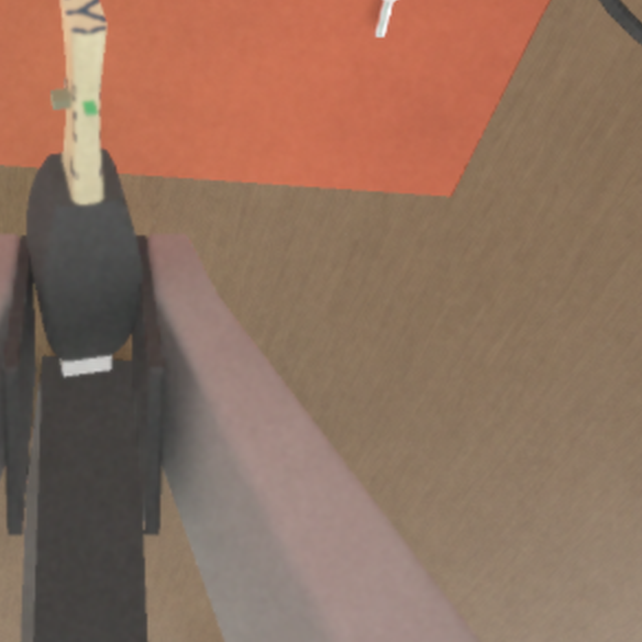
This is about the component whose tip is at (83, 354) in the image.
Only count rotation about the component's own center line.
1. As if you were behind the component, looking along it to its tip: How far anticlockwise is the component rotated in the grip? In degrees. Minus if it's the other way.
10
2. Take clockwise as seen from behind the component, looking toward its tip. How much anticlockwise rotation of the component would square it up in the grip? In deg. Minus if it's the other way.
-10
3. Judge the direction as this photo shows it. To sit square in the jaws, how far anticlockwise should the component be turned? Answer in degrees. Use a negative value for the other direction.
-10
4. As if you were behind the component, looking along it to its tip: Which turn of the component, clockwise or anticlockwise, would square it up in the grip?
Clockwise
